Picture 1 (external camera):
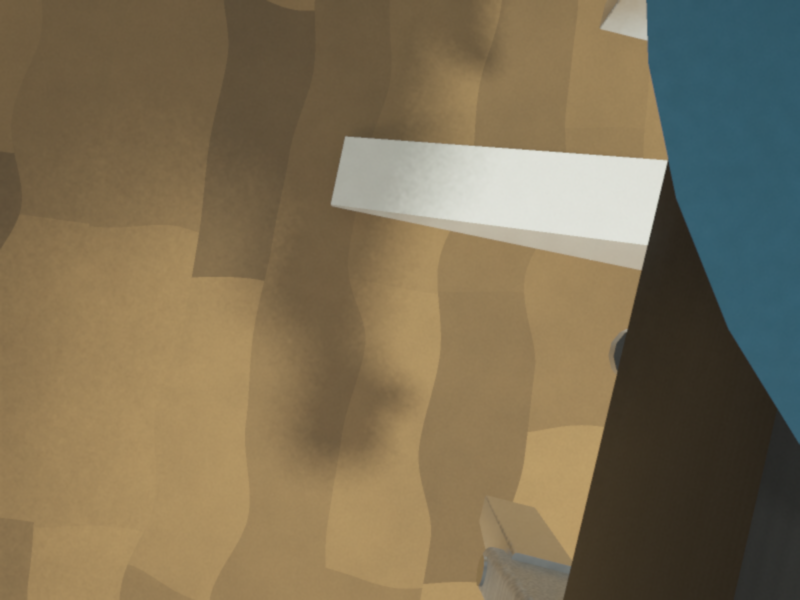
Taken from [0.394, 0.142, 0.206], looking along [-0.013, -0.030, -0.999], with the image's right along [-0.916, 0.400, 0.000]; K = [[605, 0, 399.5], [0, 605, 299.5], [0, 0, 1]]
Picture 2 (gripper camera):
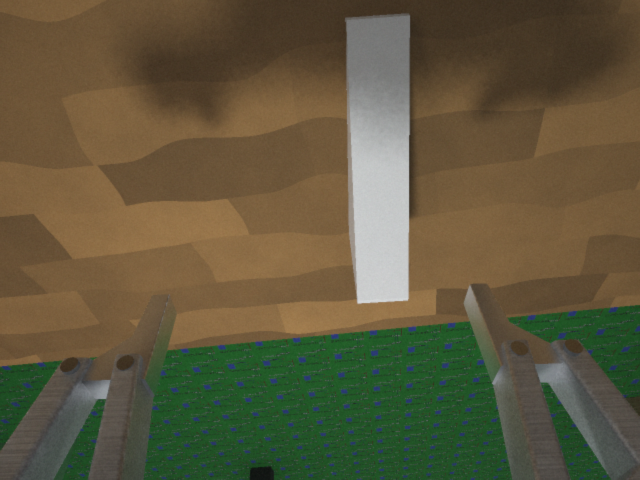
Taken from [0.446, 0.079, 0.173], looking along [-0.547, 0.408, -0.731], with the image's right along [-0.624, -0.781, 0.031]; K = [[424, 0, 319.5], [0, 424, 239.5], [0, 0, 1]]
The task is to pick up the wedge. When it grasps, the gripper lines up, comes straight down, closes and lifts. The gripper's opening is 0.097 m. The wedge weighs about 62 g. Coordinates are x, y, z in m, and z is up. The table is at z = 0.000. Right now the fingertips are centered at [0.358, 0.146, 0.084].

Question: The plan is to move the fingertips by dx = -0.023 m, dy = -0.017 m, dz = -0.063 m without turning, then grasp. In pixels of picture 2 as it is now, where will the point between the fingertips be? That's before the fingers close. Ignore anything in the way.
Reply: [377, 199]

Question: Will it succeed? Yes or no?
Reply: Yes
